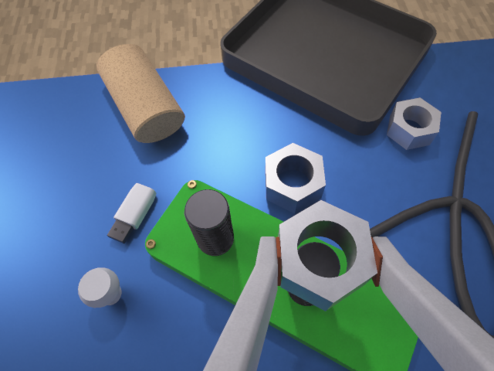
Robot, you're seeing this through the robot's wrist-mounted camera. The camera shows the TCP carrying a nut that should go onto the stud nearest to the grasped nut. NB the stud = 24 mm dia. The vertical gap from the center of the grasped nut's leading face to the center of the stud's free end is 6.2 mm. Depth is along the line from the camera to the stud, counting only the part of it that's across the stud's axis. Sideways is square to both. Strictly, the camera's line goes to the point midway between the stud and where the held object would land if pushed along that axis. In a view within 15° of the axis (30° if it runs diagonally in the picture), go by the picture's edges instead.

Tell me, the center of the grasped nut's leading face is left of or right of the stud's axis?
Right

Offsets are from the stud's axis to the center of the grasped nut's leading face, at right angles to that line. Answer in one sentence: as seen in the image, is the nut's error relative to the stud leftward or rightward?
Its error is rightward.

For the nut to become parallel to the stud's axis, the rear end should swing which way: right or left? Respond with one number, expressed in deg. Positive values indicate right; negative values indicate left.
0

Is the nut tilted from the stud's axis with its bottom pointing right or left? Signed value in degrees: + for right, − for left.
0

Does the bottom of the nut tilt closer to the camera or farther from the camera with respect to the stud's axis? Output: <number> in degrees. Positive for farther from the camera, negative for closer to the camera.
0

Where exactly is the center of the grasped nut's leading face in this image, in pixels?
[320, 261]

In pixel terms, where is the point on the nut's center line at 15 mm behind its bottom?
[324, 252]

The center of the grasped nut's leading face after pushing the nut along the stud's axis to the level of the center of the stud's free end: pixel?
[318, 265]
